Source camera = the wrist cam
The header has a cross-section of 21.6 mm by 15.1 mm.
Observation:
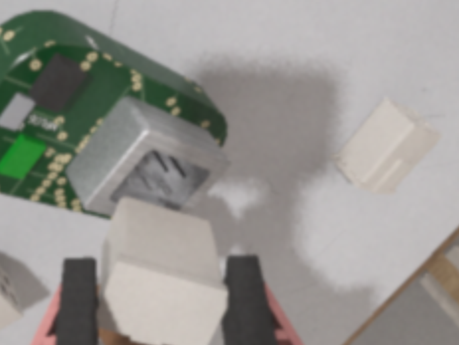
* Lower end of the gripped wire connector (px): (156, 235)
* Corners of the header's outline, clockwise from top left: (149, 148), (213, 171), (172, 217), (106, 200)
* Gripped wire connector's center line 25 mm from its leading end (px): (161, 307)
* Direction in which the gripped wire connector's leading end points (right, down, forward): [-0.07, -0.44, 0.90]
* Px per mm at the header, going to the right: 4.6
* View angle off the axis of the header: 54°
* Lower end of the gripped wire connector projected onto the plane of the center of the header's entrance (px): (144, 215)
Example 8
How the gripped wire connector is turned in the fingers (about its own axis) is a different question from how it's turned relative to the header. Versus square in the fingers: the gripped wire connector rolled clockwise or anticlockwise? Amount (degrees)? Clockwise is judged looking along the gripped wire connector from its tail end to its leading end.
Clockwise, 19°
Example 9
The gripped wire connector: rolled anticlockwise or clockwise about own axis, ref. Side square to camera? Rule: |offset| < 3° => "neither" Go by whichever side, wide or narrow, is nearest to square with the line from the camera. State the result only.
Clockwise
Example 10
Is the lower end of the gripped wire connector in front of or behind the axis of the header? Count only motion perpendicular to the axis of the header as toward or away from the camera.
Behind
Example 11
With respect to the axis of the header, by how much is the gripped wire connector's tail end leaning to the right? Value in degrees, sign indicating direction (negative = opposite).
-13
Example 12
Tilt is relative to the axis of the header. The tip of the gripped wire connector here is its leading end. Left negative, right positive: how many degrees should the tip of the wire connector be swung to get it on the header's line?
-13°
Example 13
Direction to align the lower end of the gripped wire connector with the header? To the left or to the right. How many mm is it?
Right, 6.8 mm
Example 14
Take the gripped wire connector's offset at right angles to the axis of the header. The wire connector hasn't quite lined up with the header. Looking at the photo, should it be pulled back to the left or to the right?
It should be pulled back to the right.
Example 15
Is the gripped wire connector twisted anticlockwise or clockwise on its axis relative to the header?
Anticlockwise
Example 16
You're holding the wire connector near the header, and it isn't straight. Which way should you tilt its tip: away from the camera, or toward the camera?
toward
